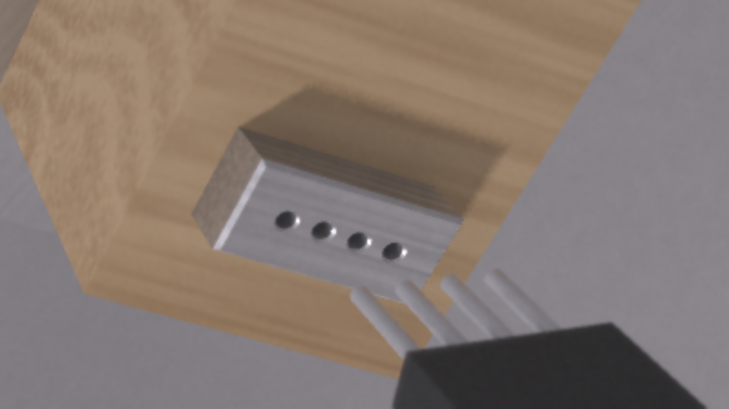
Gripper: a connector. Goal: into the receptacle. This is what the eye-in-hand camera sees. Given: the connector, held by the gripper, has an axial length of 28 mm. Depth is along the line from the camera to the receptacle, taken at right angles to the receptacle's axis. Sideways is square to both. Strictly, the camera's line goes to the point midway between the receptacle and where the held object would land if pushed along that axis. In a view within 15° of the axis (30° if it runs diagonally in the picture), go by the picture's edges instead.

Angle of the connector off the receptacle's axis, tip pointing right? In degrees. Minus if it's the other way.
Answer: -4
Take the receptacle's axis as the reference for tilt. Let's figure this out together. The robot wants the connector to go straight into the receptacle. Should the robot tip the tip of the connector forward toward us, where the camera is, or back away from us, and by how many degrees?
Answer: Back away from us, 7 degrees.
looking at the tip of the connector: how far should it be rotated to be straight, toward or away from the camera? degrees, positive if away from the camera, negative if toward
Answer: +7°
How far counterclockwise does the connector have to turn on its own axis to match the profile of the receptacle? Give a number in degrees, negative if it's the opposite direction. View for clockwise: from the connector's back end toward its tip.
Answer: -19
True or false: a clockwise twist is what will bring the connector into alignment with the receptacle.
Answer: True
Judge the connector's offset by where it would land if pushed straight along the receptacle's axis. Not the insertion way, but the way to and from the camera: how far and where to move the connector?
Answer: 9 mm farther from the camera
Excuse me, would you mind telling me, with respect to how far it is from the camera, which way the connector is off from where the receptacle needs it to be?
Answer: Too near the camera
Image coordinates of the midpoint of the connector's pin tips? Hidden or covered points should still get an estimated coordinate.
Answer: [427, 285]
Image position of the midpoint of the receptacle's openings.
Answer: [341, 237]
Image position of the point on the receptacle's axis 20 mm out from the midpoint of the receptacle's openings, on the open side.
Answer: [472, 406]
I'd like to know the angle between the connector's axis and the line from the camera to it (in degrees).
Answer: 53
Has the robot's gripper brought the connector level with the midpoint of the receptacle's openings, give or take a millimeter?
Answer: no
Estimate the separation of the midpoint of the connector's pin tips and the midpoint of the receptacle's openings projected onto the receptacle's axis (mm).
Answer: 18
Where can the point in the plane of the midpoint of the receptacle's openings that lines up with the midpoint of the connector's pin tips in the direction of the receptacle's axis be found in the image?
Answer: [314, 149]
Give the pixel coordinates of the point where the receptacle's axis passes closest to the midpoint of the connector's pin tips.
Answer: [454, 383]
